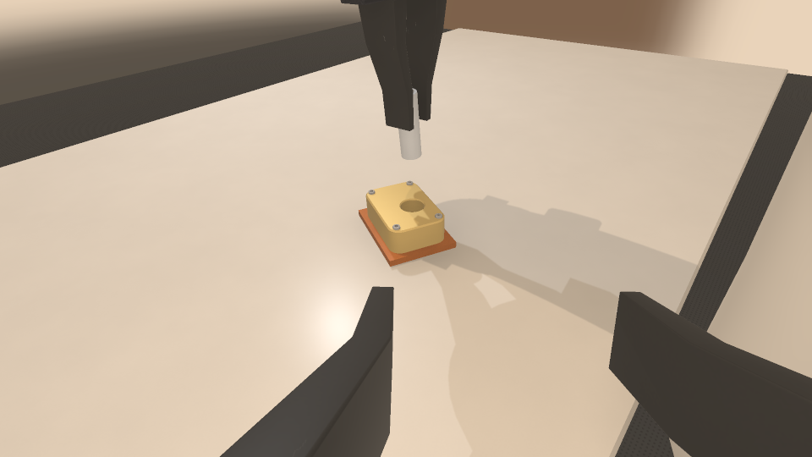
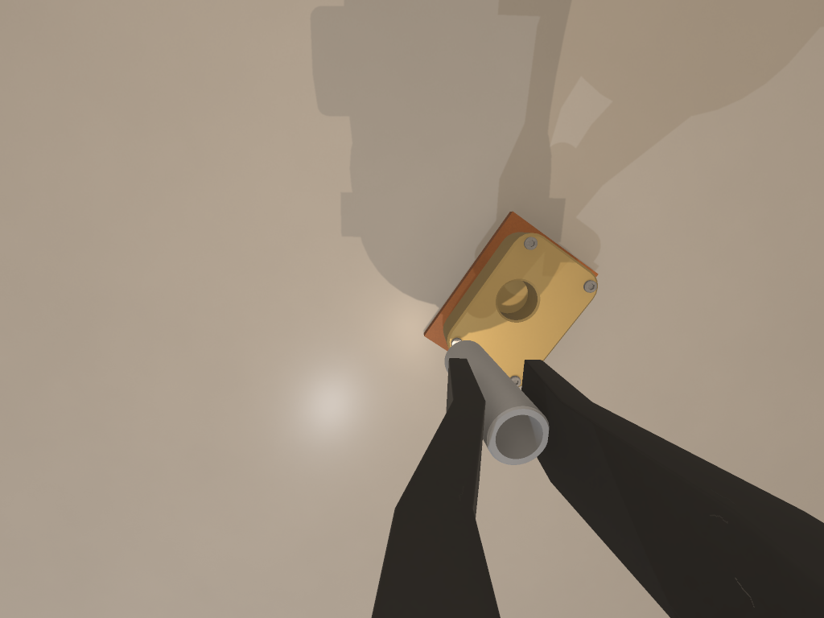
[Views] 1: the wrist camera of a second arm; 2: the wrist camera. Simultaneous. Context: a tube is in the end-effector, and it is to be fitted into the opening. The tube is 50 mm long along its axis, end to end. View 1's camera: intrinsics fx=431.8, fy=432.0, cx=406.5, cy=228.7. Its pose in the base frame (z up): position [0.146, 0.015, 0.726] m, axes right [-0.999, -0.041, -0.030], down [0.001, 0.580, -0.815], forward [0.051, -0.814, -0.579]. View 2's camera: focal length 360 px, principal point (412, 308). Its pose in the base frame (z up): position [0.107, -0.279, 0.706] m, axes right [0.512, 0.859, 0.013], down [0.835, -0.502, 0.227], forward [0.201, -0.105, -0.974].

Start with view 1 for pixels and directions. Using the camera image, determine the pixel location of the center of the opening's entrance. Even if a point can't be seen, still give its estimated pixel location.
(412, 205)
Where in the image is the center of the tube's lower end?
(411, 154)
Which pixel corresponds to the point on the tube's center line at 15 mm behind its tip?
(409, 137)
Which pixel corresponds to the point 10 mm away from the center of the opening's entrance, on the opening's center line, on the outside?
(412, 193)
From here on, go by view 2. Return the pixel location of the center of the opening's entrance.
(517, 301)
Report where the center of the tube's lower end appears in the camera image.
(465, 360)
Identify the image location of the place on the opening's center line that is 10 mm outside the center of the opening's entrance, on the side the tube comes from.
(525, 306)
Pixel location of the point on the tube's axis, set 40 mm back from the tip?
(504, 416)
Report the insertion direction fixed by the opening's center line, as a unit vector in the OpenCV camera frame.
[-0.01, -0.23, 0.97]
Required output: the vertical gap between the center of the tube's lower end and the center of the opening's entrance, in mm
25.8 mm
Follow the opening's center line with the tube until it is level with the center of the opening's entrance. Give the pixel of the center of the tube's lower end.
(455, 338)
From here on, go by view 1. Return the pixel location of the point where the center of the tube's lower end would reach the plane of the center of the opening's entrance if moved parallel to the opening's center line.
(412, 184)
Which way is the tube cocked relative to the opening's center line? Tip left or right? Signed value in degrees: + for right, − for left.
3
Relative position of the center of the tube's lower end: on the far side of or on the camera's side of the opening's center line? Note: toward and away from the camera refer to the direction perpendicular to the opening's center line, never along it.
far side
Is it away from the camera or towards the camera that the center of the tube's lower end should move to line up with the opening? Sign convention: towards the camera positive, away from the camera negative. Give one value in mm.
31.1
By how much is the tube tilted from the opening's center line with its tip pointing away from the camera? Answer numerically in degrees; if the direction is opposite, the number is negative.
5
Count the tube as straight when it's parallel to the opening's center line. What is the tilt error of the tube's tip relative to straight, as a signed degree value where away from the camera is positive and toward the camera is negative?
+5°
